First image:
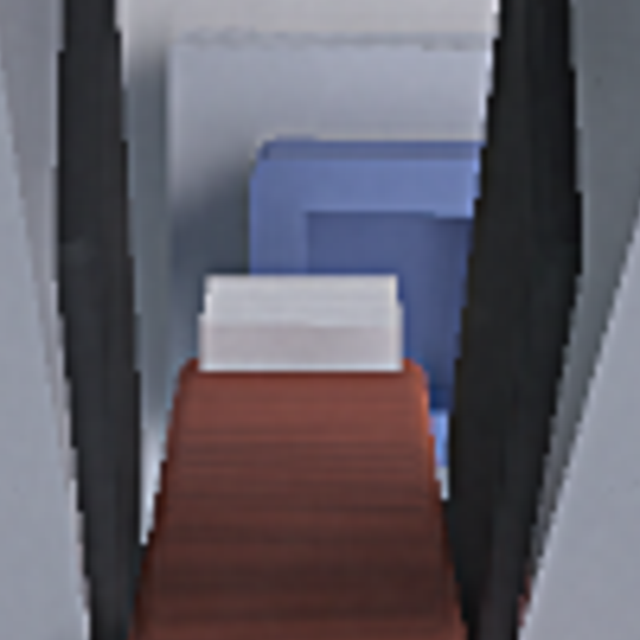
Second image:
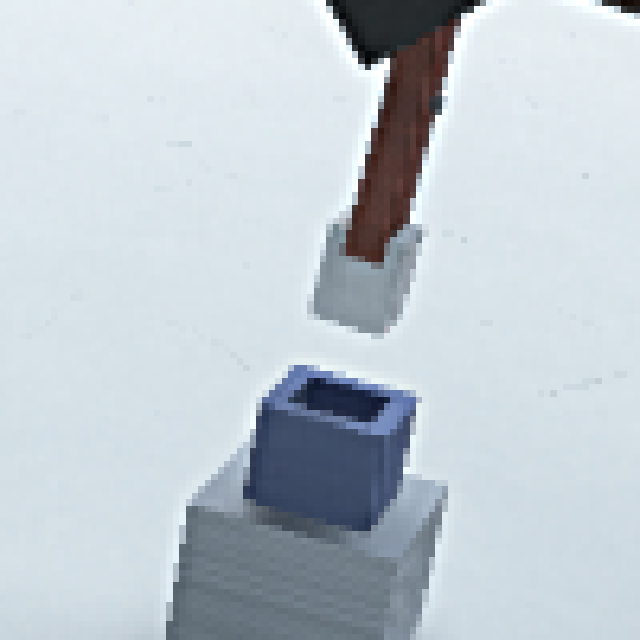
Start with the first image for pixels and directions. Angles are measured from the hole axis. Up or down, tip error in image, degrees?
Up 3°
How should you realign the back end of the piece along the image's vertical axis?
Tilt it up
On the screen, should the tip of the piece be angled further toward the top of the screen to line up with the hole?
No
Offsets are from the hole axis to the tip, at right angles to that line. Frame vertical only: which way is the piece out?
Toward the bottom
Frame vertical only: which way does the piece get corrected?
Toward the top
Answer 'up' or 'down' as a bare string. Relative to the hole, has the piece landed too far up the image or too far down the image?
down
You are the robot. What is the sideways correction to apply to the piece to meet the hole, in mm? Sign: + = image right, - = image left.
+5.5 mm
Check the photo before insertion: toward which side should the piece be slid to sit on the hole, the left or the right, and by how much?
The right, 5.5 mm
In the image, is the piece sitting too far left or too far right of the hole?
Left
